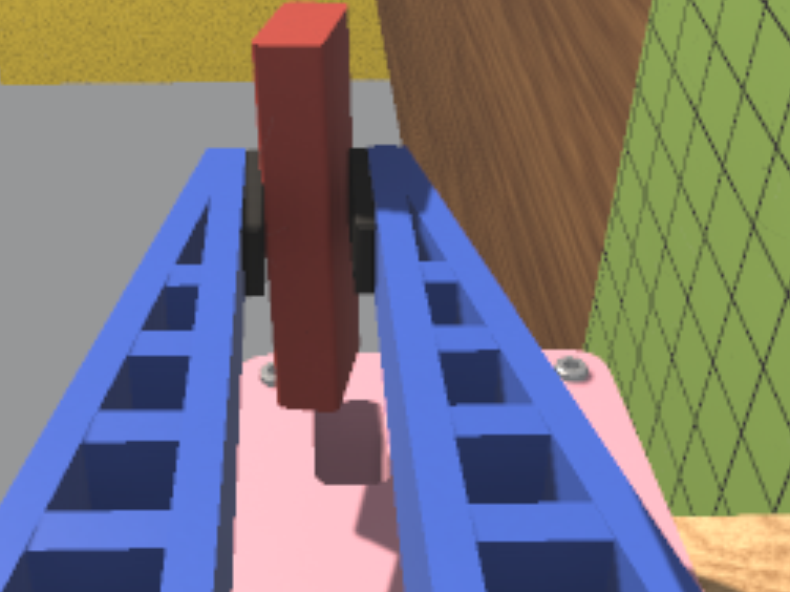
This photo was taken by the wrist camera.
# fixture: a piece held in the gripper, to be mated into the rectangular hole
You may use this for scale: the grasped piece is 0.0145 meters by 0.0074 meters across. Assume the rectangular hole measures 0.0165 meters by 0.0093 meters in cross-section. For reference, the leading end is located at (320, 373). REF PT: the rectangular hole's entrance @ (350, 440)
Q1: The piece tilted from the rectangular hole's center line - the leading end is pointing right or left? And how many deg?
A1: 2° right
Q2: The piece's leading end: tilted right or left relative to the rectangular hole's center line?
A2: right
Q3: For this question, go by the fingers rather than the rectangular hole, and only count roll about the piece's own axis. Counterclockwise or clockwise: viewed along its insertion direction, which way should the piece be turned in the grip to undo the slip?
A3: It should be turned counterclockwise in the grip.
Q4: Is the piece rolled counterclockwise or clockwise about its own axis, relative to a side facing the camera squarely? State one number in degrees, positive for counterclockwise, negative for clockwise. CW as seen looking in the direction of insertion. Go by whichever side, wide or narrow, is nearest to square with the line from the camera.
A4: -14
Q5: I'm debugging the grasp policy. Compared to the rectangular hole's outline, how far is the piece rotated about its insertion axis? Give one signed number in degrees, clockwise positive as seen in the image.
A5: 14°
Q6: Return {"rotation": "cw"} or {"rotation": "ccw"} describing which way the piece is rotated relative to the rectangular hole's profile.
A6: {"rotation": "cw"}
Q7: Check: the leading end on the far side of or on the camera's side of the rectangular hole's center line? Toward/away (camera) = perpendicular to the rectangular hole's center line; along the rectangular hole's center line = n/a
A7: camera's side
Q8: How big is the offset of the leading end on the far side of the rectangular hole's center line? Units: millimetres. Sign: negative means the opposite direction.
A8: -4.8
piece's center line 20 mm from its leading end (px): (312, 225)
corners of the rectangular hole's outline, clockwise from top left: (312, 401), (381, 400), (391, 484), (315, 485)
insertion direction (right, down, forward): [0.01, 0.91, 0.43]
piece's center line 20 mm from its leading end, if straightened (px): (319, 226)
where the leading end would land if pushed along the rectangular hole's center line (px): (320, 465)
